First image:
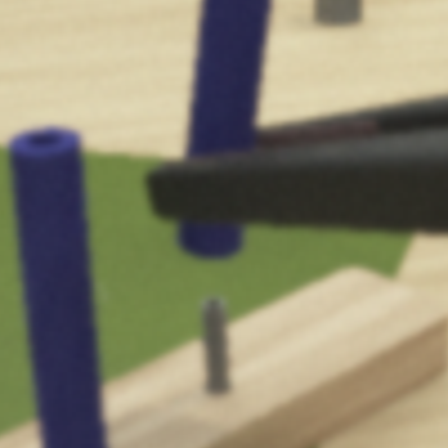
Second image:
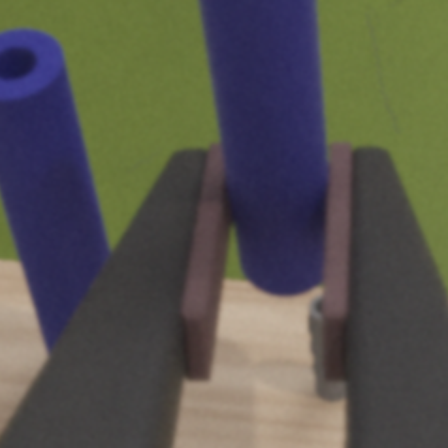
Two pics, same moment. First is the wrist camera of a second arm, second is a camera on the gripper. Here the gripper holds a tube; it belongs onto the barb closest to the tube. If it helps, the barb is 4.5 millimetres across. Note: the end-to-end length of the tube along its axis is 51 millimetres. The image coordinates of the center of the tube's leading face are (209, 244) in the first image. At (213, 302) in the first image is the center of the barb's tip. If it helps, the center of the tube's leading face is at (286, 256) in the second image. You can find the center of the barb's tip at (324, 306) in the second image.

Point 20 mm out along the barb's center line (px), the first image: (208, 184)
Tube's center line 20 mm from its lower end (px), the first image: (222, 124)
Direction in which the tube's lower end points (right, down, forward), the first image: [-0.19, 0.84, 0.51]
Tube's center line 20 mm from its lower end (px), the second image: (274, 152)
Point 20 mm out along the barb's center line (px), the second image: (310, 188)
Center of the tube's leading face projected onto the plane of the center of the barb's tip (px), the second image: (295, 324)
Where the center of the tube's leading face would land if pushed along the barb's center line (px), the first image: (213, 314)

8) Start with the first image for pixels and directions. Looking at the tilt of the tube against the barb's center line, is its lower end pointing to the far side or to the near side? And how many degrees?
4° to the far side

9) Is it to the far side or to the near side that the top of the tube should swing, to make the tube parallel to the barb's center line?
Far side

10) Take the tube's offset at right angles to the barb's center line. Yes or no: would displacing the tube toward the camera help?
No

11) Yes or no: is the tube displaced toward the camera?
Yes

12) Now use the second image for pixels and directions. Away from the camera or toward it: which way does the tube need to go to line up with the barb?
away

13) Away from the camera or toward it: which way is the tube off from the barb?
toward

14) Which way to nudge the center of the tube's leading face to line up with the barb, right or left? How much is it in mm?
3.4 mm right
